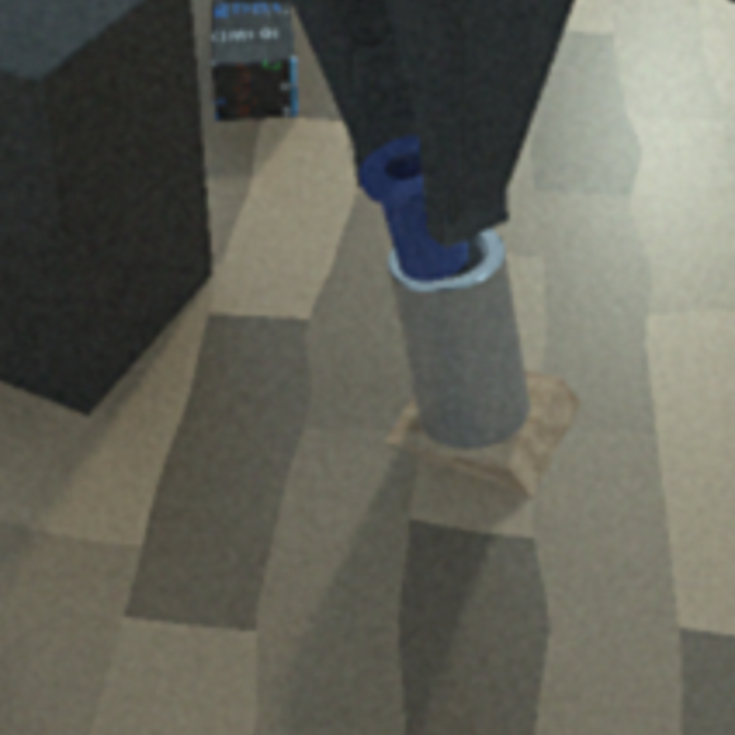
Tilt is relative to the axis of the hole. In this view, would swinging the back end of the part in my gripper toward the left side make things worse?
Yes
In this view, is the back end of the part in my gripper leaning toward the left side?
Yes
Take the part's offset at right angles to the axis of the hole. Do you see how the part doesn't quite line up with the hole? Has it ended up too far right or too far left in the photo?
It's ended up too far left.
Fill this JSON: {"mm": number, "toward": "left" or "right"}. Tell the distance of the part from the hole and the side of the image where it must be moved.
{"mm": 2, "toward": "right"}
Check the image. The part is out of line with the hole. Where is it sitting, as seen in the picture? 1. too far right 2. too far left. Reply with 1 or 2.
2
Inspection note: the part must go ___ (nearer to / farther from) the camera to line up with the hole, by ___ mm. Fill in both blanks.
Farther from, 8 mm
